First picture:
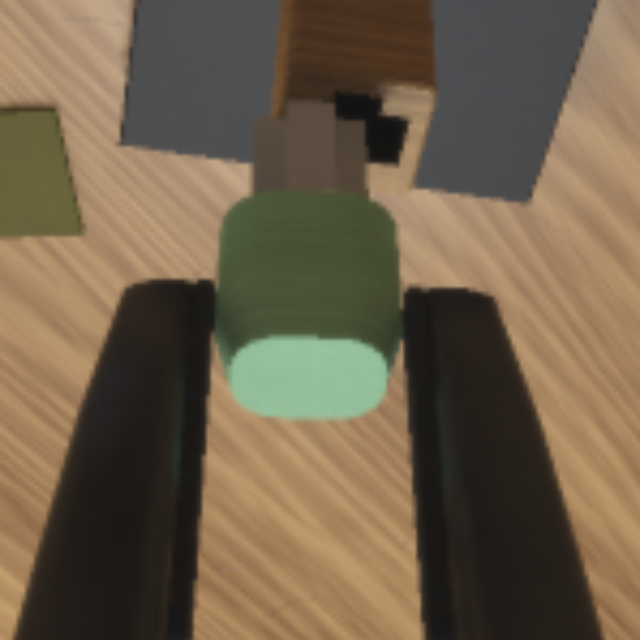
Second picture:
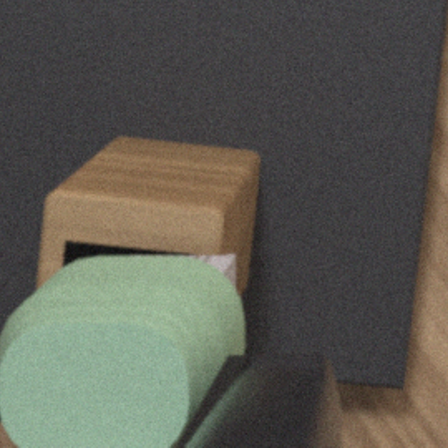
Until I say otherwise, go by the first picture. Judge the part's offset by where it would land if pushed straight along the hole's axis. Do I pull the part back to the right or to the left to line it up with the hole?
right

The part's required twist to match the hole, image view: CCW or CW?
CW

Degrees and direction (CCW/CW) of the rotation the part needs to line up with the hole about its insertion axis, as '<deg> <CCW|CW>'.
7 CW

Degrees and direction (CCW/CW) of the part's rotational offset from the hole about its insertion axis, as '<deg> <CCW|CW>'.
7 CCW

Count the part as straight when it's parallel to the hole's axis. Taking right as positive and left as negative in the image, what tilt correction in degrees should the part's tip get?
2°

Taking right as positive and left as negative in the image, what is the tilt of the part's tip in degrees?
-2°
